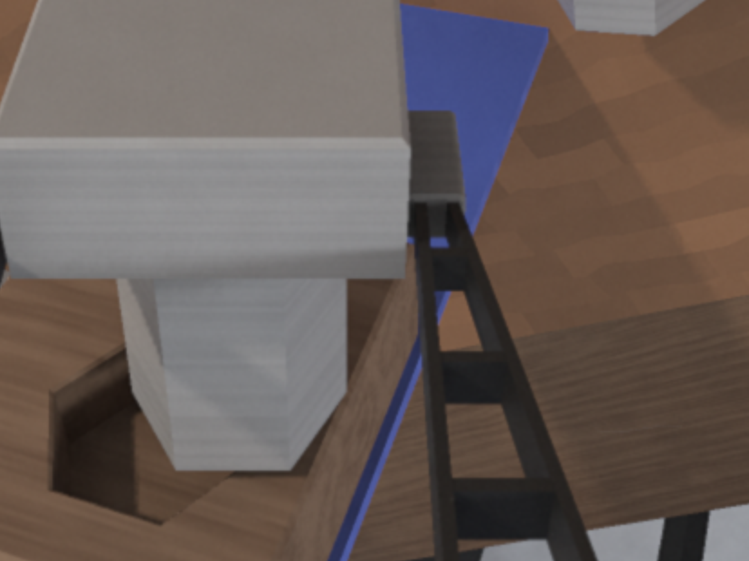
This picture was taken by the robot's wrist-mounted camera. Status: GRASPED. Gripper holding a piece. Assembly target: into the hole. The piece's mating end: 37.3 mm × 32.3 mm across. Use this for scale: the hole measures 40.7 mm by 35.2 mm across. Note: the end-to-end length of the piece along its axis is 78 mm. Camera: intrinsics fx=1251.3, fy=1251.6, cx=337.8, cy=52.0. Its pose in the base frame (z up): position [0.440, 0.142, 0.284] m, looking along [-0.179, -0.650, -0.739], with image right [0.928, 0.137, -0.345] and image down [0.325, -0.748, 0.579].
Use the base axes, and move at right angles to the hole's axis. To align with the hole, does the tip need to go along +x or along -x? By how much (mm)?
-x, 13.1 mm
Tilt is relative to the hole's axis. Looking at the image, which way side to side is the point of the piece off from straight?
Left
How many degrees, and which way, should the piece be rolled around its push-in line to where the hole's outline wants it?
20° clockwise.
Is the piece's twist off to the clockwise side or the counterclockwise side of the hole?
counterclockwise
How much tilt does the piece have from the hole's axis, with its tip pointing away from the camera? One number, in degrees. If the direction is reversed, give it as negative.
-1
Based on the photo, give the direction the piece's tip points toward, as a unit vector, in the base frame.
[0.16, -0.99, 0.05]
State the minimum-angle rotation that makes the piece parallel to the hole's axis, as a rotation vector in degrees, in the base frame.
[3, 1, 2]
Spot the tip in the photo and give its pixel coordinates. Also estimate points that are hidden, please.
(239, 396)
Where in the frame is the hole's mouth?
(153, 419)
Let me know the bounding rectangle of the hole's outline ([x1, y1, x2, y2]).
[51, 334, 258, 517]
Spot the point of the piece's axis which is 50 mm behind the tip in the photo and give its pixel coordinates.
(224, 178)
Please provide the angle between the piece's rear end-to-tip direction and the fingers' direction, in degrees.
90 deg
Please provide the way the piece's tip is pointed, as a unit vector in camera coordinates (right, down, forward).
[0.00, 0.82, 0.58]
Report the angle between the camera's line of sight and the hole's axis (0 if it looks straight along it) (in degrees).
38 deg
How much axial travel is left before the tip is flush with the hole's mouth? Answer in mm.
2.6 mm
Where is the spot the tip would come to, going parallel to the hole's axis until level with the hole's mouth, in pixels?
(241, 405)
